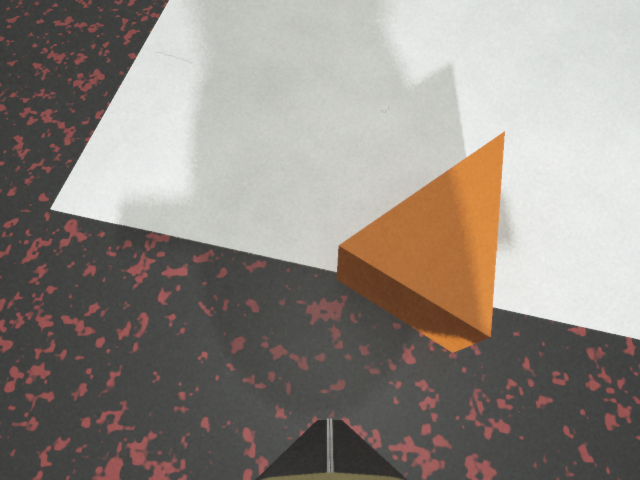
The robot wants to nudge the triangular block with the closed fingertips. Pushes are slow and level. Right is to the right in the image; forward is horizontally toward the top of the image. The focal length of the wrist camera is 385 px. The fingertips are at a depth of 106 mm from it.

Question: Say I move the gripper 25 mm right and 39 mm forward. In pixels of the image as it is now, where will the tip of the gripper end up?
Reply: (407, 288)

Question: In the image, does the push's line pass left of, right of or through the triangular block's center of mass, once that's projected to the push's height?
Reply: Through it

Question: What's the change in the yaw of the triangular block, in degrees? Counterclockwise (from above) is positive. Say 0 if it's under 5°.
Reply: 0

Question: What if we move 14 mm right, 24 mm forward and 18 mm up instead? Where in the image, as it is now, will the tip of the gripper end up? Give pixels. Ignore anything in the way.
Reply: (383, 326)
